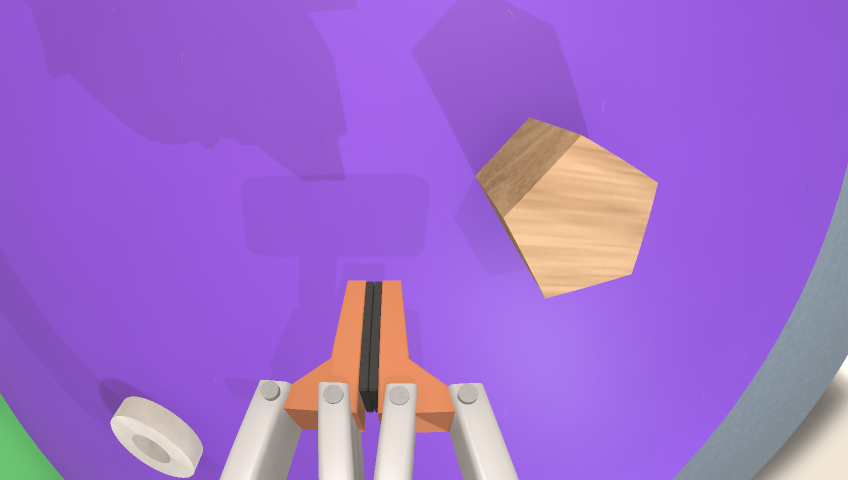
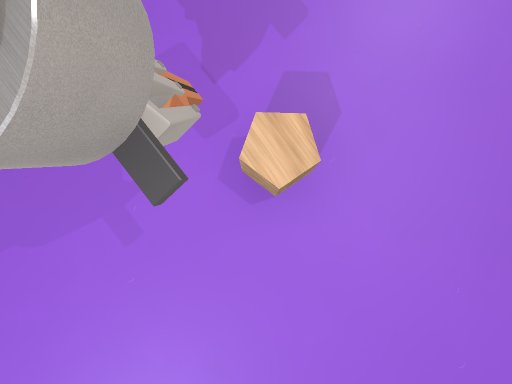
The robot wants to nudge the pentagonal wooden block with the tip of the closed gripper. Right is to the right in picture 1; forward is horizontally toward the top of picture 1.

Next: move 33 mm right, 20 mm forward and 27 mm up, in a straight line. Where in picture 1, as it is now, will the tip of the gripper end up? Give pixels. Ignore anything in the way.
(517, 284)

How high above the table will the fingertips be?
65 mm

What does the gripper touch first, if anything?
Nothing
